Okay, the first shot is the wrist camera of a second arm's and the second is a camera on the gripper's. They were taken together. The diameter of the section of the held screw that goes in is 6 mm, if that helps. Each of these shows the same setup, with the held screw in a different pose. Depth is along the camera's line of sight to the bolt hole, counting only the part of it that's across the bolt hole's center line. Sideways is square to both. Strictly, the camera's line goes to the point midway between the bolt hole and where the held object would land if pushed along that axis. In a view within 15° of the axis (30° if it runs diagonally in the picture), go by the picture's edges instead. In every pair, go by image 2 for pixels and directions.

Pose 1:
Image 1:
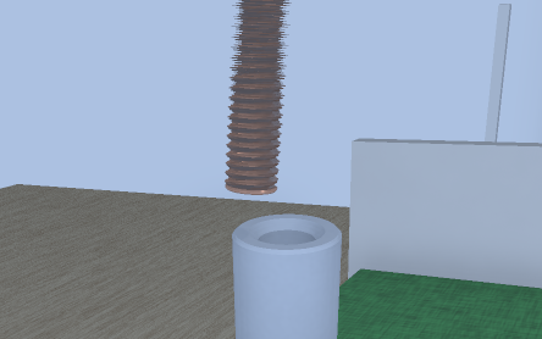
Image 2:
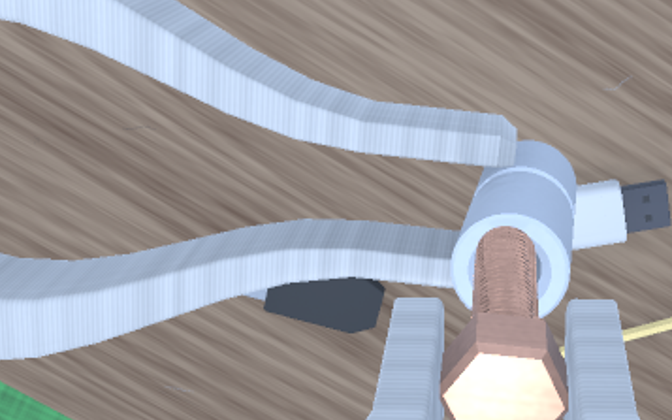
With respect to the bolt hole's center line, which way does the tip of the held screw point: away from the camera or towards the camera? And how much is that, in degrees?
4° towards

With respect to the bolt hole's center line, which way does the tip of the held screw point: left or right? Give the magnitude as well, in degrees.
5° left

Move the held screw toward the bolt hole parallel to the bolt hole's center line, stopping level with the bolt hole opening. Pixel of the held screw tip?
(509, 235)

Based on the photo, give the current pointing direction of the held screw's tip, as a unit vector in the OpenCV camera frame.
[0.06, -0.46, 0.89]

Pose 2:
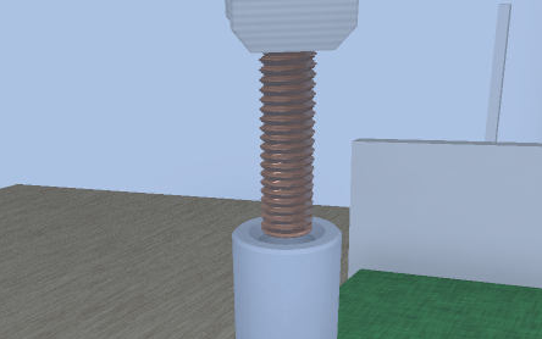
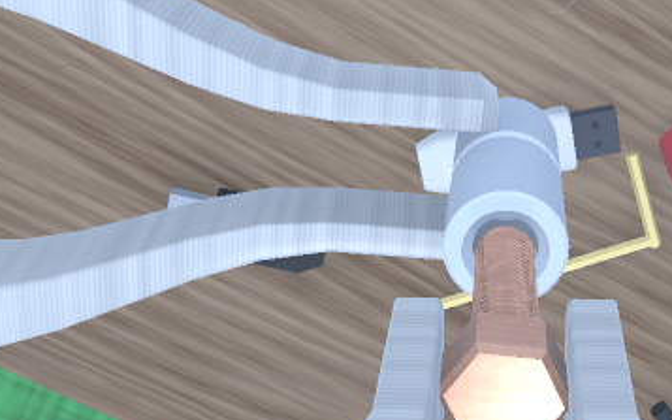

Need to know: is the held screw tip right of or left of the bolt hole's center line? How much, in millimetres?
0.0 mm

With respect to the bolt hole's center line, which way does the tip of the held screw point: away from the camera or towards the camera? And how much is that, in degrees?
0°

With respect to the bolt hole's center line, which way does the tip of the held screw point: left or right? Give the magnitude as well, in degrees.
0°

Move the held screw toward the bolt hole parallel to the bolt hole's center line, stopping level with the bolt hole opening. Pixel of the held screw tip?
(505, 251)

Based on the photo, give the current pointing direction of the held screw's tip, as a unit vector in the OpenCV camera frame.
[0.06, -0.46, 0.89]

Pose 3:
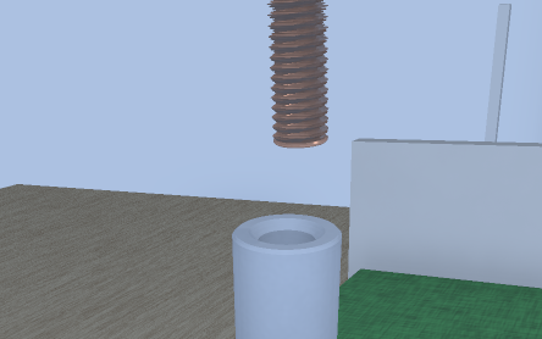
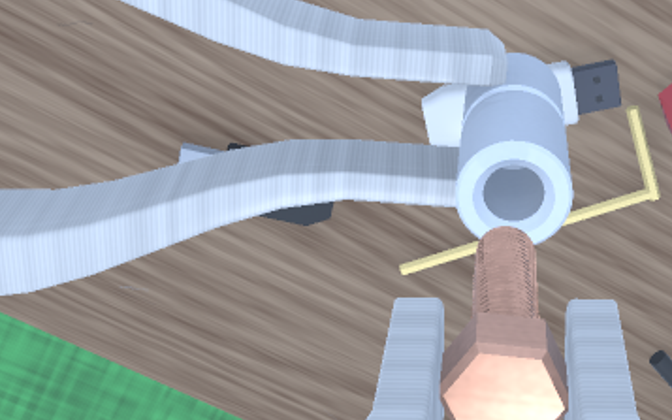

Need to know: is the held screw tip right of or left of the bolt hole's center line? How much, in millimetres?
0.8 mm left

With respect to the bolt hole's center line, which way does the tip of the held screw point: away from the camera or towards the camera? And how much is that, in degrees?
2° away

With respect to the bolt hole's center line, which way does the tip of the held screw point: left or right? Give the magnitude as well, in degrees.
0°

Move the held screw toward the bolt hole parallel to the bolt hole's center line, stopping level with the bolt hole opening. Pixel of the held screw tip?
(505, 209)

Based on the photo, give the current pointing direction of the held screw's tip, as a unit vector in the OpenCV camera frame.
[0.06, -0.46, 0.89]

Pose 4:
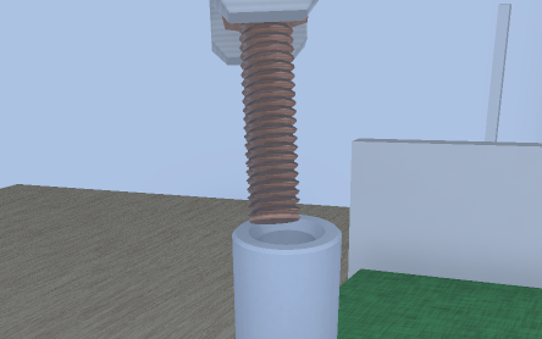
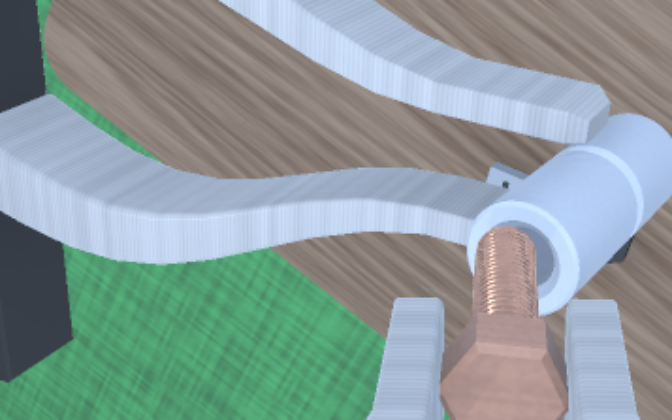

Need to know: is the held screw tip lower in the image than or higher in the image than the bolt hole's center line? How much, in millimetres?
1.6 mm higher

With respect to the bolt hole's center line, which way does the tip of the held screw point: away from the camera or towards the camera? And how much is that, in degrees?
18° away

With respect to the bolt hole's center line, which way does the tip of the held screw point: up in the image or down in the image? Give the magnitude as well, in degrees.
19° up

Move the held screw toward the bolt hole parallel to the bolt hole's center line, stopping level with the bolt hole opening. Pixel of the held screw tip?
(512, 246)

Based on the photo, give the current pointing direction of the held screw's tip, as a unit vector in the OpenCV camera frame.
[0.06, -0.46, 0.89]

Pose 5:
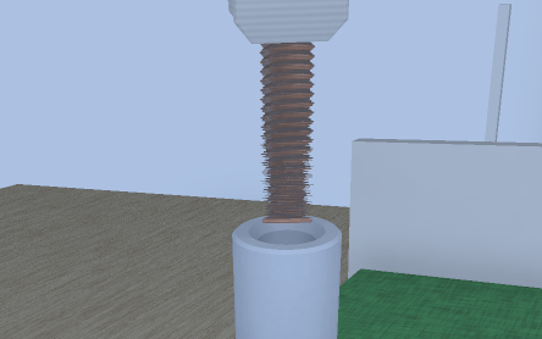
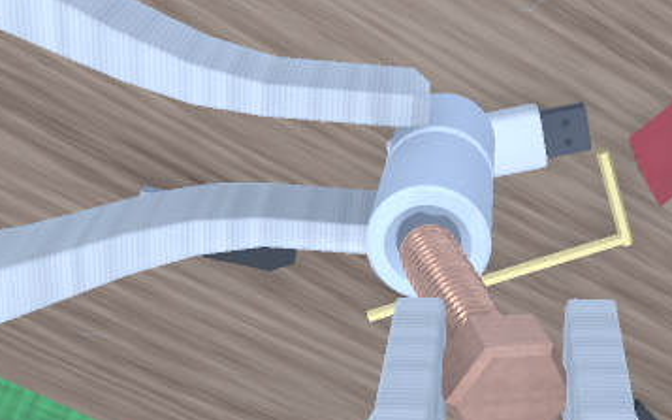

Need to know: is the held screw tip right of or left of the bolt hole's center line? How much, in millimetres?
0.0 mm

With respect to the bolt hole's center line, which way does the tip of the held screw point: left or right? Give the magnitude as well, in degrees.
18° left

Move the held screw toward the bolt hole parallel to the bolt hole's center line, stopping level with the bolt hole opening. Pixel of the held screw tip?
(428, 246)

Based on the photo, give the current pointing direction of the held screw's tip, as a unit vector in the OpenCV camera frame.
[-0.25, -0.46, 0.85]
